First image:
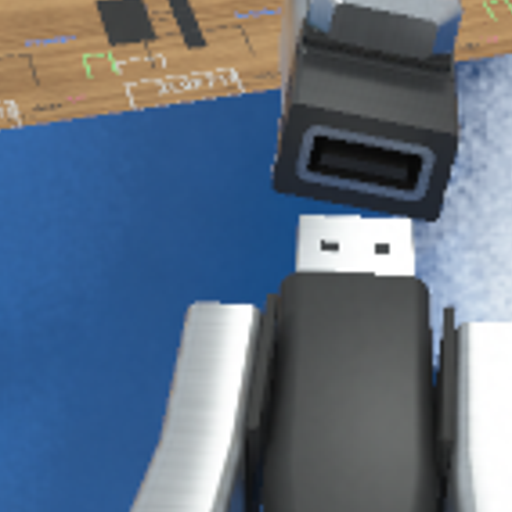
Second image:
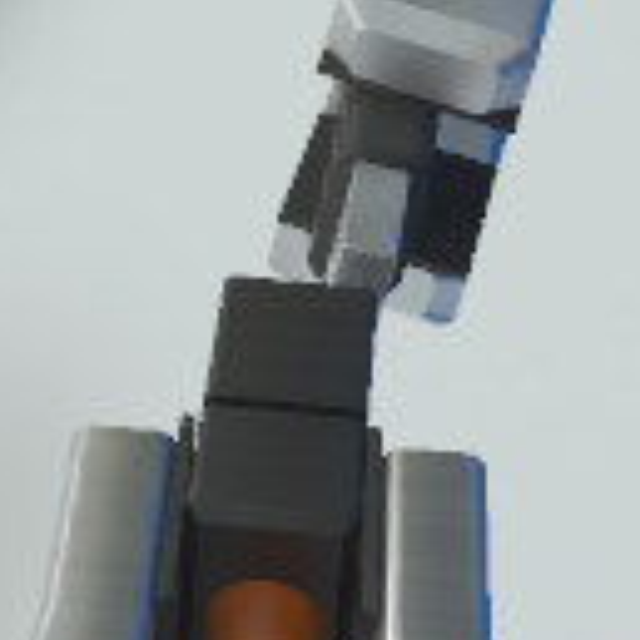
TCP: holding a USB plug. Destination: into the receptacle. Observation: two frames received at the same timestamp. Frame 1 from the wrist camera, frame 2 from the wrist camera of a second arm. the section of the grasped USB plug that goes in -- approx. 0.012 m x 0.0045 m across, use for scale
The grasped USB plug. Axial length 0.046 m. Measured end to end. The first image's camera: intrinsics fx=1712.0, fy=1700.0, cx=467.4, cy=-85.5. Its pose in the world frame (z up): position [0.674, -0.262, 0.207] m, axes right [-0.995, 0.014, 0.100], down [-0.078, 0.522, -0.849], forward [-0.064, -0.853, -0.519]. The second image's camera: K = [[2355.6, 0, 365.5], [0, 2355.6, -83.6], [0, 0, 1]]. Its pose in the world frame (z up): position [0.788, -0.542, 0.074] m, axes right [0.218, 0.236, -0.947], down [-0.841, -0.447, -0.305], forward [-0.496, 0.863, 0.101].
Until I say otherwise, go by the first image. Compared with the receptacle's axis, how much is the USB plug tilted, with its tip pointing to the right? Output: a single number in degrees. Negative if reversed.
-1

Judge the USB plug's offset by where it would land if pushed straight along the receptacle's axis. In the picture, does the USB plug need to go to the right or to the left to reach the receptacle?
It needs to go to the right.

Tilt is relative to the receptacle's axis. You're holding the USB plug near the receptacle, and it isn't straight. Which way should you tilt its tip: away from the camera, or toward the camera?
away

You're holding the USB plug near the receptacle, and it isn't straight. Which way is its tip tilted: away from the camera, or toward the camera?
toward

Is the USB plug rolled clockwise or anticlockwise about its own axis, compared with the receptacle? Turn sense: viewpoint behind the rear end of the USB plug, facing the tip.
Anticlockwise

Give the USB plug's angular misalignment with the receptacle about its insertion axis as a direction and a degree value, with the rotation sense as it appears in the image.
anticlockwise 8 deg

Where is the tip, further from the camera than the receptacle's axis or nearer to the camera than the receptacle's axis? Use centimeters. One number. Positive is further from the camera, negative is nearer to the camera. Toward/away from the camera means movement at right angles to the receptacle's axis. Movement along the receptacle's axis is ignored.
0.4

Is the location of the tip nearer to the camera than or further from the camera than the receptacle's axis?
Further
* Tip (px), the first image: (355, 233)
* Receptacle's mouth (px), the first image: (365, 163)
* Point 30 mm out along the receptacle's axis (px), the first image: (357, 321)
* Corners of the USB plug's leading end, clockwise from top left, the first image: (299, 213), (413, 218), (410, 254), (296, 248)
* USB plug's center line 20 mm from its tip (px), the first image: (352, 355)
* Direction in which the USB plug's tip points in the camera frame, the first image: [-0.05, -0.41, 0.91]
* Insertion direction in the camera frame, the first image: [-0.03, -0.36, 0.93]
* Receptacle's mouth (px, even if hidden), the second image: (293, 380)
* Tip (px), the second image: (351, 312)
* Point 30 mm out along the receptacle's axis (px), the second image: (322, 147)
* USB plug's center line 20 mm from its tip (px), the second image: (377, 168)
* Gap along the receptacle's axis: 0.8 cm
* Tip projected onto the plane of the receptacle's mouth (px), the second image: (344, 385)
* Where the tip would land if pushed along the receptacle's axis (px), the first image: (357, 193)

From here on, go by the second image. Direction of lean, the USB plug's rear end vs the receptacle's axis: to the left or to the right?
Right

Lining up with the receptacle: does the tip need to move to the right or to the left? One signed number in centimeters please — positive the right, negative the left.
-0.4

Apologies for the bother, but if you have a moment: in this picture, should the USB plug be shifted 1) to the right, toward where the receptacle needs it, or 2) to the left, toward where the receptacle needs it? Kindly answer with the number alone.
2
